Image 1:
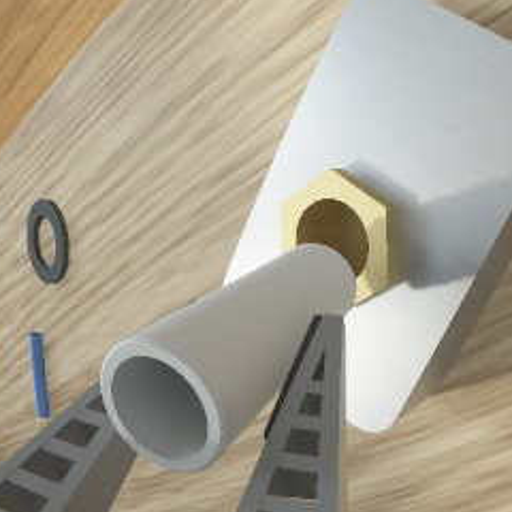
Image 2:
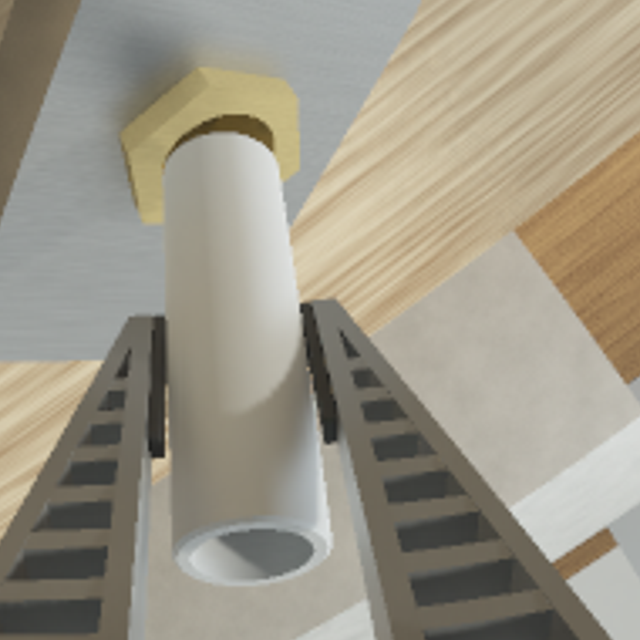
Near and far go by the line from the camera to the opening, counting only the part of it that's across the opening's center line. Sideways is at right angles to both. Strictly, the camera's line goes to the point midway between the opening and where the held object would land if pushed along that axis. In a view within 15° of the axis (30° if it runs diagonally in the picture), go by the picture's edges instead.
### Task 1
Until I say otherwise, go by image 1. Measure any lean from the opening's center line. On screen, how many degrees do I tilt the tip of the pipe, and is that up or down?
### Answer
9°, down

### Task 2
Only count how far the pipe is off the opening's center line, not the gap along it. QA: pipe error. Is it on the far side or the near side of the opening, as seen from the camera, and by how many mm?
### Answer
Near side, 1.3 mm

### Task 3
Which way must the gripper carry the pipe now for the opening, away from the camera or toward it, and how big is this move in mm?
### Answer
Away from the camera, 1.3 mm.

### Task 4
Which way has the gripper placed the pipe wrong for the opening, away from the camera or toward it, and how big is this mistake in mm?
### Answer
Toward the camera, 1.3 mm.

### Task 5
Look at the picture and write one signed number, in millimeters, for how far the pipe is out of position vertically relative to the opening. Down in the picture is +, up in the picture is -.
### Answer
+9.9 mm

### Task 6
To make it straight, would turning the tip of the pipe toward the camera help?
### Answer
Yes
